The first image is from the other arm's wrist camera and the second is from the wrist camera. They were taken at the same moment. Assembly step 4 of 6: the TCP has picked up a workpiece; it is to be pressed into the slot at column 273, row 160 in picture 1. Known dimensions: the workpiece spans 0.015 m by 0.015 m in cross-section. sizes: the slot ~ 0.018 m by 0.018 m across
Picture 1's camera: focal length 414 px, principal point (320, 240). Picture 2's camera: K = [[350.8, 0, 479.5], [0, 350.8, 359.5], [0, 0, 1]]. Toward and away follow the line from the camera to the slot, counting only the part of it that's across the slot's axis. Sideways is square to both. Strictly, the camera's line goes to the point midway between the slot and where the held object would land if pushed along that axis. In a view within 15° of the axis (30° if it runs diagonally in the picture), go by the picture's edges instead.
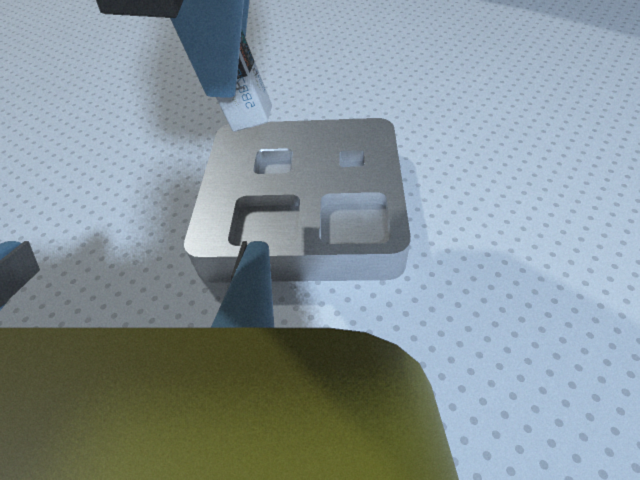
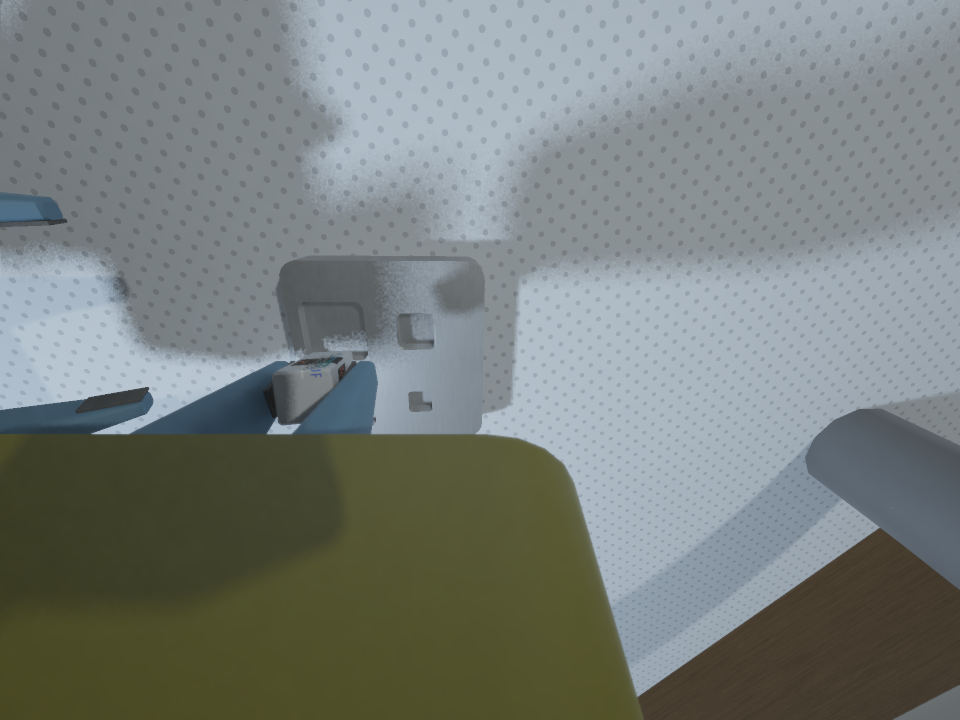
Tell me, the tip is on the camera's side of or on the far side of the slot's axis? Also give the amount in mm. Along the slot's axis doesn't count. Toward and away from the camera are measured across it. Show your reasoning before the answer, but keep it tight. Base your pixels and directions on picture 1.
Picture 1: tip at (253, 119), slot at (273, 160)
Picture 2: tip at (333, 370), slot at (416, 331)
Let g be the gap along the axis, d the offset away from picture 1's camera, and s the offset to the right in picture 1
s ≈ -5.2 mm
In picture 1 it looks 17.0 mm out along the axis: 0.78 g + 0.63 d + 0.01 s = 17.0
In picture 2 it looks -25.3 mm across the axis (right is positive): 0.84 d + 0.54 s = -25.3
Solving: g = 43.5 mm, d = -26.8 mm
Answer: camera's side, 26.8 mm
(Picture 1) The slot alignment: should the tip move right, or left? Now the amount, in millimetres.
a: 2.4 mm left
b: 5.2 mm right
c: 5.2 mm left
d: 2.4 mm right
b
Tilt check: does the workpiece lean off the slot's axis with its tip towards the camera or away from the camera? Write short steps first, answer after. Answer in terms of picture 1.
Tip at (253, 119)
10 mm back along its center line: (242, 95)
If it were straight, that would be at (248, 96)
The difference has a component of 2.7 px away from the camera
At about 1.44 px/mm, that's 2.7 / 1.44 = 1.9 mm
Its back end leans asin(1.9 / 10) = 11° that way, so its tip points towards the camera
Answer: towards
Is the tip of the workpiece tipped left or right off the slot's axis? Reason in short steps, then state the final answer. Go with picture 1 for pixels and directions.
Tip at (253, 119)
10 mm back along its center line: (242, 95)
If it were straight, that would be at (248, 96)
The difference has a component of 5.5 px left
At about 2.69 px/mm, that's 5.5 / 2.69 = 2.0 mm
Its back end leans asin(2.0 / 10) = 12° that way, so its tip points right
Answer: right
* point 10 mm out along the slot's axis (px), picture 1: (270, 145)
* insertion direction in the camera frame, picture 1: [0.06, 0.63, 0.77]
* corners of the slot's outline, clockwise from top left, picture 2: (396, 314), (433, 314), (434, 348), (399, 348)
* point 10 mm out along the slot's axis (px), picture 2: (414, 338)
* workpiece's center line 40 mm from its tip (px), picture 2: (305, 396)
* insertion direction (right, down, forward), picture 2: [-0.07, -0.39, 0.92]
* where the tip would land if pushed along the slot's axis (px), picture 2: (361, 334)
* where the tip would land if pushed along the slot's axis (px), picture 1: (270, 198)
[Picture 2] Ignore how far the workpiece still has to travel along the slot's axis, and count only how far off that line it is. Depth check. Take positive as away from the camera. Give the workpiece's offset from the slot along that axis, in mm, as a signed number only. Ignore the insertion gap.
+14.7
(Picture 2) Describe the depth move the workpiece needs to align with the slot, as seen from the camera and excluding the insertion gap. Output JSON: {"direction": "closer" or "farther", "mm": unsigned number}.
{"direction": "closer", "mm": 14.7}
